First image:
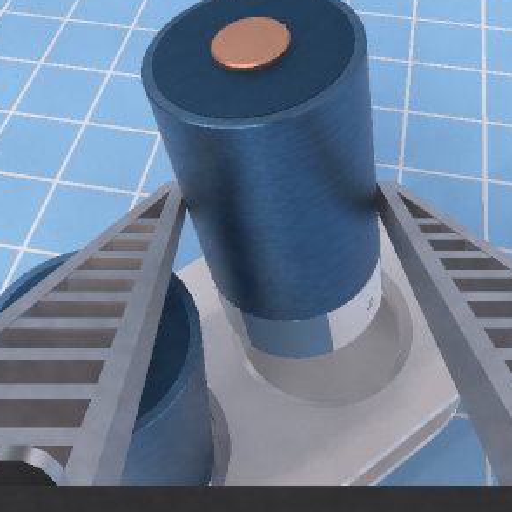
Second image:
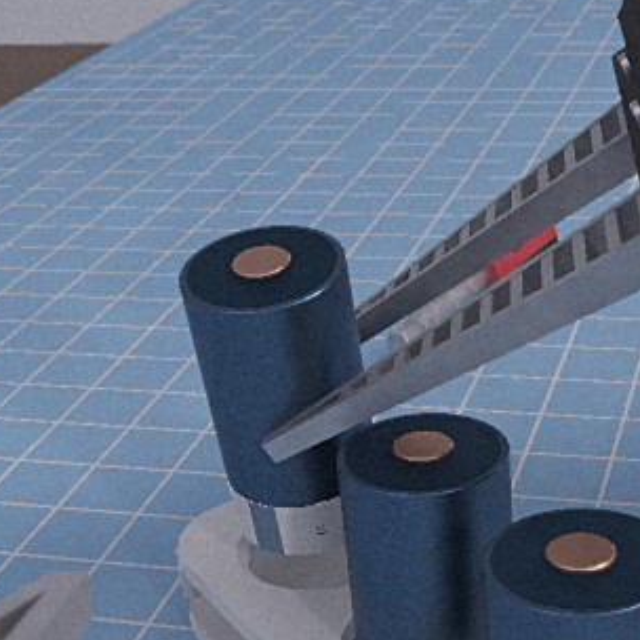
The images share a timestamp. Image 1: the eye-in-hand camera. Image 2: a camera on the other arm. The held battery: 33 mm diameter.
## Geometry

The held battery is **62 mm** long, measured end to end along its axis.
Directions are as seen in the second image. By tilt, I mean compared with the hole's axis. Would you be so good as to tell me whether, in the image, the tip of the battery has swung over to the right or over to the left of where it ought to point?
It has swung 4° over to the right.
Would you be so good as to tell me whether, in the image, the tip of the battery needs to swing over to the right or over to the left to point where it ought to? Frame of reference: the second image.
It needs to swing 4° over to the left.
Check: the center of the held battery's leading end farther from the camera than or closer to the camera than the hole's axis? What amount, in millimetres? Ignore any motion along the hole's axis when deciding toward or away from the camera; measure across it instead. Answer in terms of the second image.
4.7 mm closer
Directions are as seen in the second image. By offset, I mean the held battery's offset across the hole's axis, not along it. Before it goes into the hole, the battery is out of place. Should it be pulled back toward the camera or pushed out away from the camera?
Pushed out
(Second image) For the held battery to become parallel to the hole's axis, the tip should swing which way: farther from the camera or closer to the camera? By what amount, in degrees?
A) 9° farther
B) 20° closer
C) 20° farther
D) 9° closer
D
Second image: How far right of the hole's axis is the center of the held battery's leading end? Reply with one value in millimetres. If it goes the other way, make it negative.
-1.5
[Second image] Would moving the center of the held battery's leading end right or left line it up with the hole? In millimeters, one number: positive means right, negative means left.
1.5
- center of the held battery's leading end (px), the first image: [301, 286]
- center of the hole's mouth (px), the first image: [320, 320]
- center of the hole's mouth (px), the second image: [321, 542]
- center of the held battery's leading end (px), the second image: [310, 507]
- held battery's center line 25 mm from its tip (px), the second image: [292, 416]
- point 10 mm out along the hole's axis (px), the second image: [317, 505]
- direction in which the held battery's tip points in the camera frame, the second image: [0.11, 0.74, 0.67]
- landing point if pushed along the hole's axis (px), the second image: [316, 553]
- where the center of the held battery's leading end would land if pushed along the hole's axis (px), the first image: [298, 317]
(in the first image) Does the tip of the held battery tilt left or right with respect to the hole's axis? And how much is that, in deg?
10° right
